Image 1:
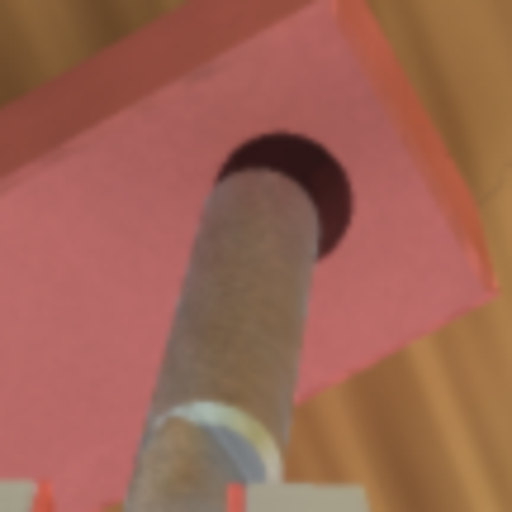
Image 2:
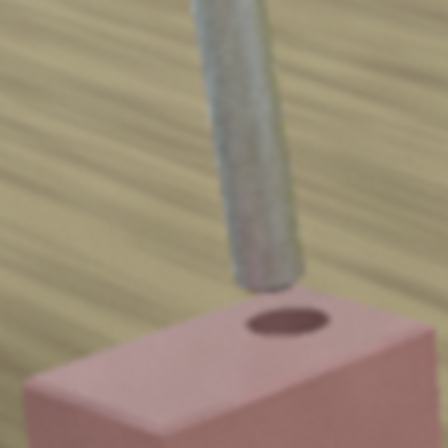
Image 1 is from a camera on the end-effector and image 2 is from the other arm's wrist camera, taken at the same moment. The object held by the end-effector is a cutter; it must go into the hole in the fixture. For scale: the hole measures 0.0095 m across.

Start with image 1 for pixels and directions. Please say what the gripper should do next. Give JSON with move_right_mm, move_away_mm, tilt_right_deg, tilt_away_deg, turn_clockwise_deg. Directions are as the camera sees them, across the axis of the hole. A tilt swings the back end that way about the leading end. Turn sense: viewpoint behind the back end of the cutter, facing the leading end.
{"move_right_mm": 1.6, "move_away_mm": 0.0, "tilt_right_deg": 5, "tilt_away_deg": -3, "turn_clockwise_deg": 0}
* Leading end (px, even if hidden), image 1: (260, 223)
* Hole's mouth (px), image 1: (283, 202)
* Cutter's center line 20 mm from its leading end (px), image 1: (236, 337)
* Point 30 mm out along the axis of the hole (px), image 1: (290, 351)
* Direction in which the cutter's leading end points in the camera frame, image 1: [-0.04, -0.53, 0.85]
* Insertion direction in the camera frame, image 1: [-0.12, -0.49, 0.87]
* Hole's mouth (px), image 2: (288, 321)
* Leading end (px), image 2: (271, 281)
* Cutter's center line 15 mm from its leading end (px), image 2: (252, 155)
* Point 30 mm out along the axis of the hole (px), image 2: (268, 60)
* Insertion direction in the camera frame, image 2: [0.05, 0.94, 0.33]
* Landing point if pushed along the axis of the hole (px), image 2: (274, 323)
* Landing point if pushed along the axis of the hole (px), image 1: (260, 202)

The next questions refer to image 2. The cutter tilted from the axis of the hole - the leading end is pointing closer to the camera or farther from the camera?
Farther

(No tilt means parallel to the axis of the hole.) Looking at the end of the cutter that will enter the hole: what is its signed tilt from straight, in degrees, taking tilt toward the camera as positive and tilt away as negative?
-3.6°
